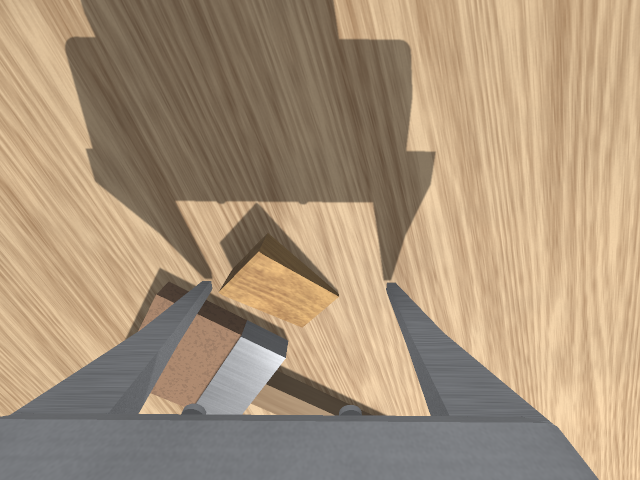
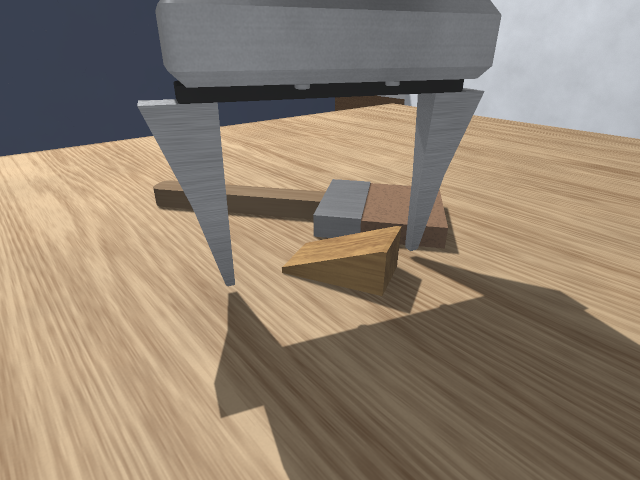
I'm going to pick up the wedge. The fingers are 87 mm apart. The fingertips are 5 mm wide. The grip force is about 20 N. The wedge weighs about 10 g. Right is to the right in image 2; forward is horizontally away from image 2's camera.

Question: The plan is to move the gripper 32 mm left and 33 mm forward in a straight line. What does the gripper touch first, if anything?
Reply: The paintbrush
